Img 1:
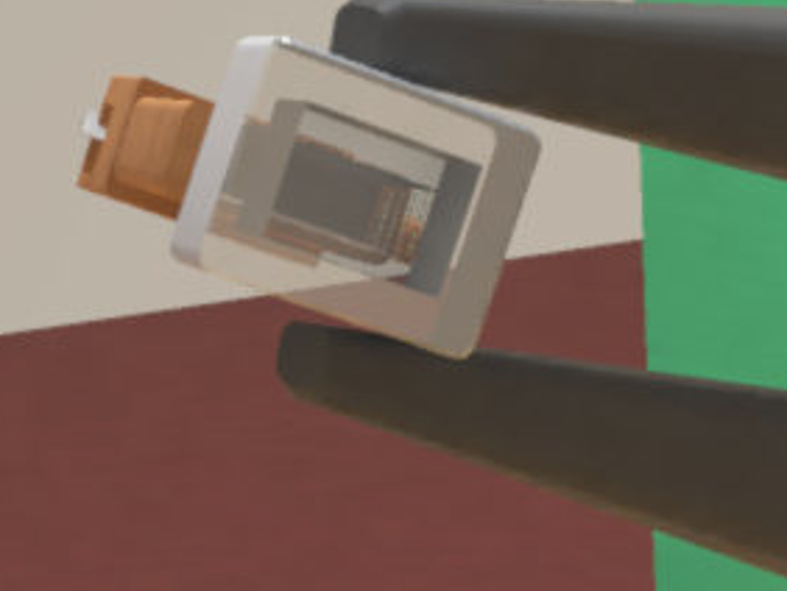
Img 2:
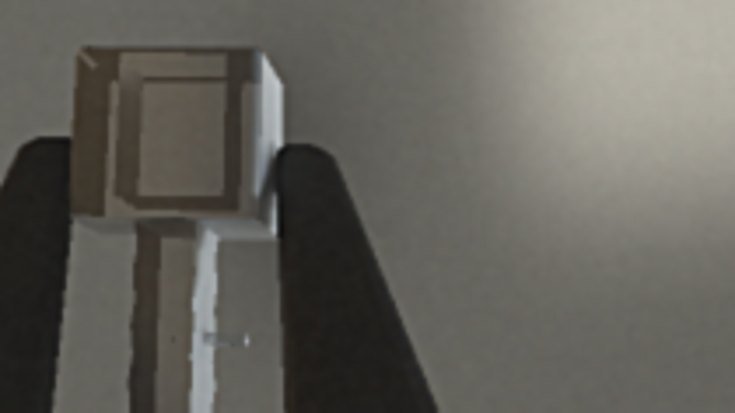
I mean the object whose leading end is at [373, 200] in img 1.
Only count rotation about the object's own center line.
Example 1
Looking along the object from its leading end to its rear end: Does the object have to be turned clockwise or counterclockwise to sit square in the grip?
counterclockwise

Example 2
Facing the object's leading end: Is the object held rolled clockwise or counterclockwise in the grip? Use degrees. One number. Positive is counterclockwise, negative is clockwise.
-9
